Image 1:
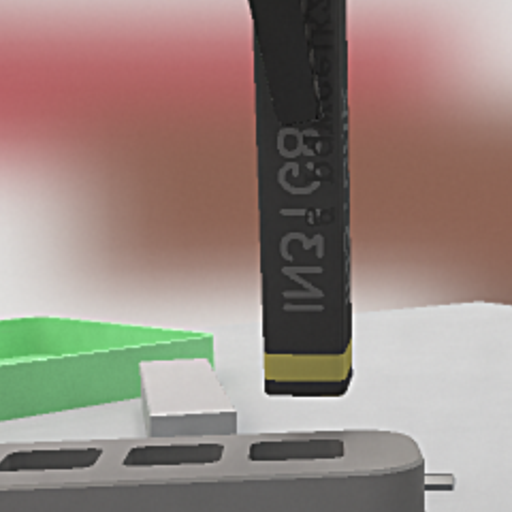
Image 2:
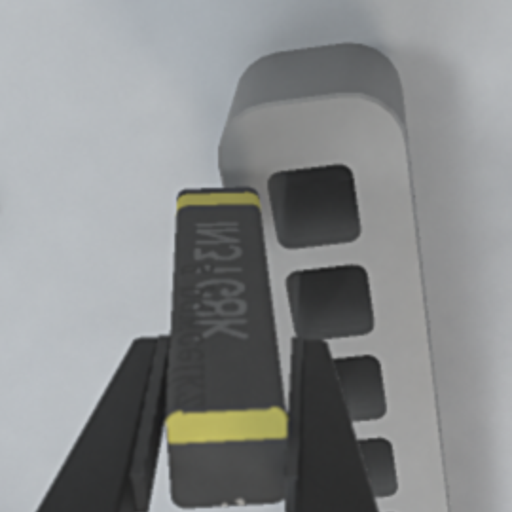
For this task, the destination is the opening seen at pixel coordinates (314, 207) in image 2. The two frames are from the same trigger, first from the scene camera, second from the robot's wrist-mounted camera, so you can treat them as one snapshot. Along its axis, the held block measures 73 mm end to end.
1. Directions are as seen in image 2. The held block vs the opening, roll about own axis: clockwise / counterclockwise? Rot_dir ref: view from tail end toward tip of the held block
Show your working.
Across its tip, its midline runs from (178,226) to (259,223)
Matched to the opening, that would run from (179,232) to (259,218)
So it's rolled about 9° clockwise
Answer: Clockwise
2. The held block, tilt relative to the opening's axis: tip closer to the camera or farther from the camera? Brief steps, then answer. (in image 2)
Tip at (219,225)
50 mm back along its center line: (224,364)
If it were straight, that would be at (180,372)
The difference has a component of 13.6 px closer to the camera
At about 5.72 px/mm, that's 13.6 / 5.72 = 2.4 mm
Its tail end leans asin(2.4 / 50) = 3° that way, so its tip points farther from the camera
Answer: Farther
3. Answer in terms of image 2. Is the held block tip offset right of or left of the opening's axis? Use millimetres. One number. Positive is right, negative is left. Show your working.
Tip at (219,225), opening at (314,207)
Gap along the axis ≈ 8.8 mm
Pushed straight in, it lands at (224,205)
Its miss has a component of 89.4 px left
Scale that way ≈ 5.19 px/mm
Offset = 89.4 / 5.19 = 17.2 mm
Answer: -17.2
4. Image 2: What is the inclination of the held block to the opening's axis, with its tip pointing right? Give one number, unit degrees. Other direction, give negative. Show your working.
Tip at (219,225)
50 mm back along its center line: (224,364)
If it were straight, that would be at (180,372)
The difference has a component of 42.4 px right
At about 6.9 px/mm, that's 42.4 / 6.9 = 6.1 mm
Its tail end leans asin(6.1 / 50) = 7° that way, so its tip points left
Answer: -7
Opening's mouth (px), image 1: (296,449)
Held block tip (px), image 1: (309,384)
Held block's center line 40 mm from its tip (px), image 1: (304,173)
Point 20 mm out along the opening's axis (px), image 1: (293,337)
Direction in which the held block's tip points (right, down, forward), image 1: [0.00, 0.97, 0.26]
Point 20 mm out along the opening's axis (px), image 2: (310,254)
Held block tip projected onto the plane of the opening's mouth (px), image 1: (311,430)
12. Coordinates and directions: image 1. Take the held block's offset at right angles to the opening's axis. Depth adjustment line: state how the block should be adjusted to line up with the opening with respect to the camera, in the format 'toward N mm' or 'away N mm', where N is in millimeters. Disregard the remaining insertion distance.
toward 17.3 mm
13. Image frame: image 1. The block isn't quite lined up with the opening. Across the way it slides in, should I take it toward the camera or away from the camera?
toward
